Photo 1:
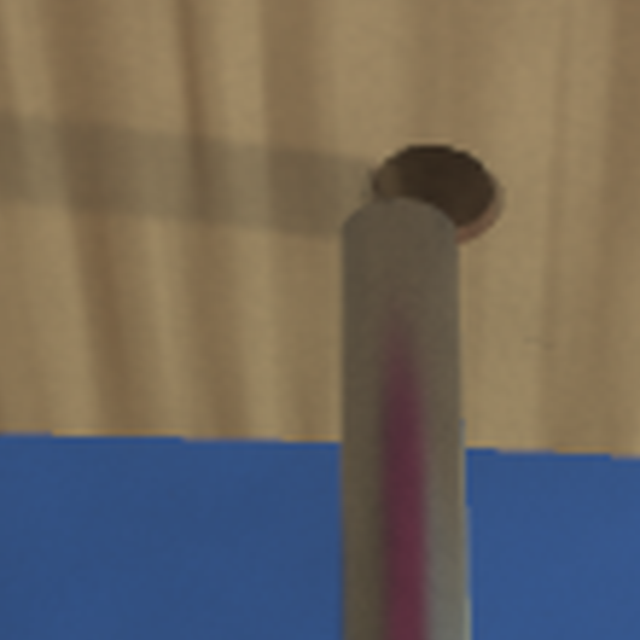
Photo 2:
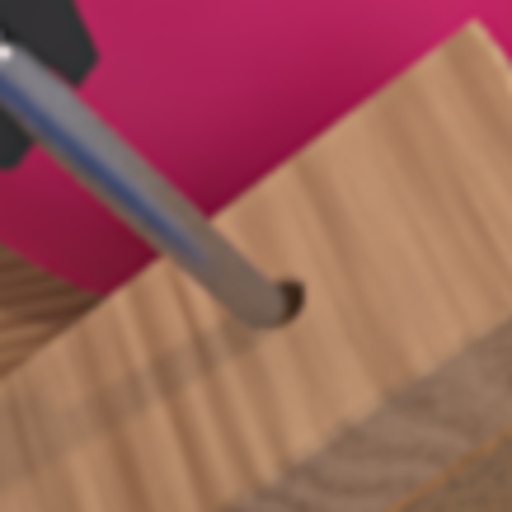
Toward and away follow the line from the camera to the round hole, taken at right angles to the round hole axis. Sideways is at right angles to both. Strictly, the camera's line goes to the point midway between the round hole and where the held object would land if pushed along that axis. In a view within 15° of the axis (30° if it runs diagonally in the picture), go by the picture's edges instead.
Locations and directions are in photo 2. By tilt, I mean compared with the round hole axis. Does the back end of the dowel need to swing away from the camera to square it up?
Yes
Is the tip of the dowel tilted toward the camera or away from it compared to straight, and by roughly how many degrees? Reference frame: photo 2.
Away from the camera, 5°
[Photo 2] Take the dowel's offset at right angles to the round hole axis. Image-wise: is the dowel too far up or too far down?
Too far down
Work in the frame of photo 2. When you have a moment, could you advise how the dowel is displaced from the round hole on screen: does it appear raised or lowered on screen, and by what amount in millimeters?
Lowered, 2 mm
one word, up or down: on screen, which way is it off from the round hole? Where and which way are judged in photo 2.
down
